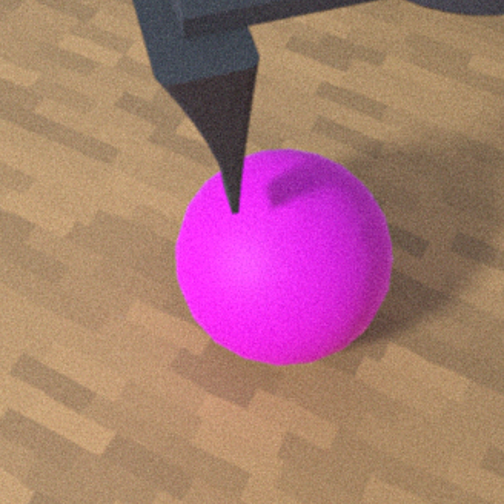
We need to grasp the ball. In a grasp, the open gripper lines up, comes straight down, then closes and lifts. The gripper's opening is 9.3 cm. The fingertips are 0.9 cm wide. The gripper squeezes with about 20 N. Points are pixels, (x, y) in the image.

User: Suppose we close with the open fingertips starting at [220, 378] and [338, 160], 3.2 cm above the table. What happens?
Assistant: It's held firmly, and lifts cleanly.
